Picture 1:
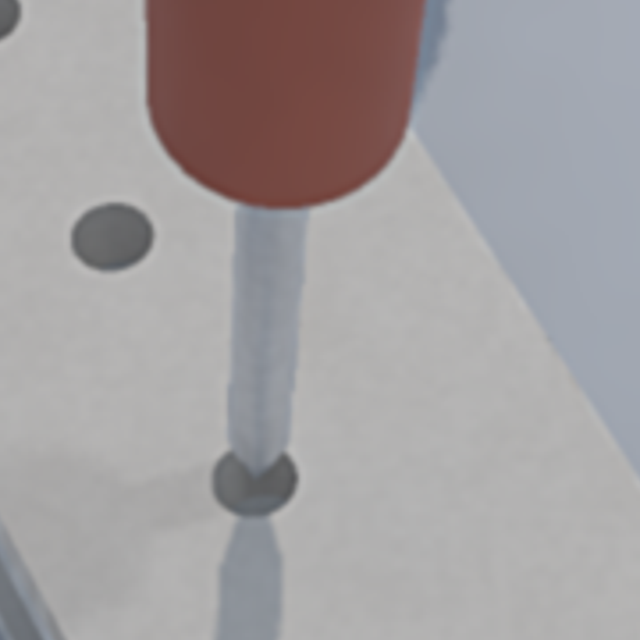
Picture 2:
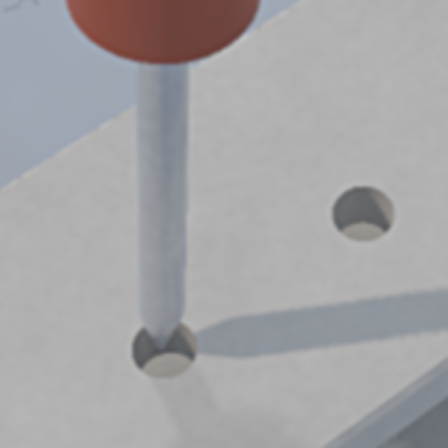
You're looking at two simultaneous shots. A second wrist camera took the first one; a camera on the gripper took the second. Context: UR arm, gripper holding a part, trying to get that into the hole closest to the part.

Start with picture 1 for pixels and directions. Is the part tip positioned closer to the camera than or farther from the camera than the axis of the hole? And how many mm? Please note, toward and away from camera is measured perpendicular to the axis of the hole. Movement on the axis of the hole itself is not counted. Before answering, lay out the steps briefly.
Picture 1: leading end at [256, 473], hole at [254, 479]
Picture 2: leading end at [160, 346], hole at [164, 348]
Let g be the gap along the axis, d the offset away from picture 1's camera, and s the offset to the right in picture 1
s ≈ 0.1 mm
In picture 1 it looks 0.2 mm out along the axis: 0.5 g + 0.87 d = 0.2
In picture 2 it looks -0.2 mm across the axis (right is positive): -0.99 d - 0.15 s = -0.2
Solving: g = 0.1 mm, d = 0.2 mm
Answer: 0.2 mm farther

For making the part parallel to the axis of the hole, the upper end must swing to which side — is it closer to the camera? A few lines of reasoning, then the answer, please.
Leading end at [256, 473]
30 mm back along its center line: [280, 84]
If it were straight, that would be at [179, 16]
The difference has a component of 76.1 px closer to the camera
At about 24.7 px/mm, that's 76.1 / 24.7 = 3.1 mm
Its upper end leans asin(3.1 / 30) = 6° that way, so its leading end points farther from the camera
Answer: no

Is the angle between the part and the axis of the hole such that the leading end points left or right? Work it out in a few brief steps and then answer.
Leading end at [256, 473]
30 mm back along its center line: [280, 84]
If it were straight, that would be at [179, 16]
The difference has a component of 87.7 px right
At about 31.07 px/mm, that's 87.7 / 31.07 = 2.8 mm
Its upper end leans asin(2.8 / 30) = 5° that way, so its leading end points left
Answer: left
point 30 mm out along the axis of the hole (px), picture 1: [177, 24]
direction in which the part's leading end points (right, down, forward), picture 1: [-0.15, 0.41, 0.90]
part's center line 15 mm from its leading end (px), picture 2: [162, 183]
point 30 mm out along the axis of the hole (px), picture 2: [117, 50]
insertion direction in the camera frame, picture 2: [-0.03, 0.53, 0.85]
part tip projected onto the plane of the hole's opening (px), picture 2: [161, 348]
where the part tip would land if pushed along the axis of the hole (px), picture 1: [256, 476]

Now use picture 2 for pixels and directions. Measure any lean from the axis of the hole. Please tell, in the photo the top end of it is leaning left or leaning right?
right
